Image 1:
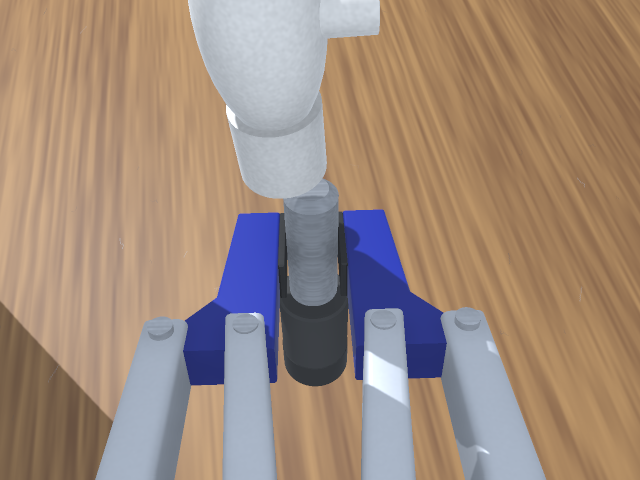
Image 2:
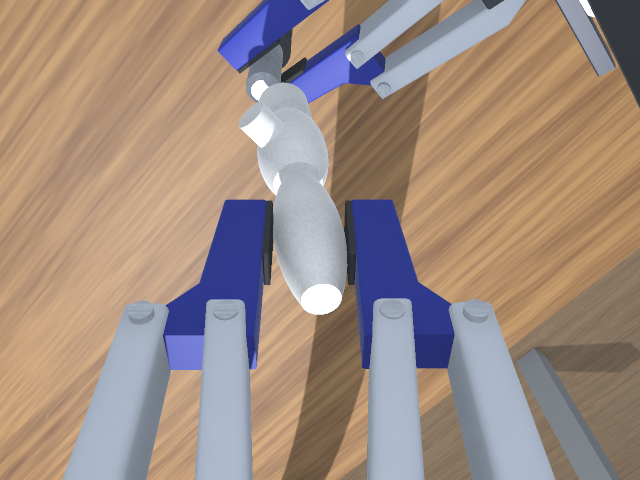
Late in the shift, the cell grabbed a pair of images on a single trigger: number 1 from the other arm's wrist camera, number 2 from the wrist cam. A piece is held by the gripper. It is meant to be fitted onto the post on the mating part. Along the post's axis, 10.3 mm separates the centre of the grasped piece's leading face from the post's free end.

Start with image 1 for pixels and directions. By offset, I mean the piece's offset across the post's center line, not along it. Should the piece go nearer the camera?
No

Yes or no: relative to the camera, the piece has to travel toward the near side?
No

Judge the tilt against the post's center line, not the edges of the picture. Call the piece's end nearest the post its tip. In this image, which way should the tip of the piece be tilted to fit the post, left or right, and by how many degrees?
Left, 3 degrees

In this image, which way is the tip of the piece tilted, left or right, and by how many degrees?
Right, 3 degrees

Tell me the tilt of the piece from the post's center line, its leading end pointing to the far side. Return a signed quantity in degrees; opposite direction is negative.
6

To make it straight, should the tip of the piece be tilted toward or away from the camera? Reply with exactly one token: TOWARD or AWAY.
TOWARD
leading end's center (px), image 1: (283, 166)
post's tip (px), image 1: (310, 188)
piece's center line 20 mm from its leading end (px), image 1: (270, 82)
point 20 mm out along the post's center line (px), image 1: (308, 107)
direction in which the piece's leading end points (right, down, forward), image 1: [0.06, 0.59, 0.80]
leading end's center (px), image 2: (282, 106)
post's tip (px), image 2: (262, 90)
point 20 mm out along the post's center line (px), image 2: (258, 118)
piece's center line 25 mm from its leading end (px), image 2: (290, 142)
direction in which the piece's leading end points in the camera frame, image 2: [-0.13, -0.60, 0.79]
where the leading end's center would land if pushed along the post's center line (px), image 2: (283, 92)
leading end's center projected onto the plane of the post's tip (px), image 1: (286, 206)

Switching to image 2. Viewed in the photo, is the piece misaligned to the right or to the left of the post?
Right
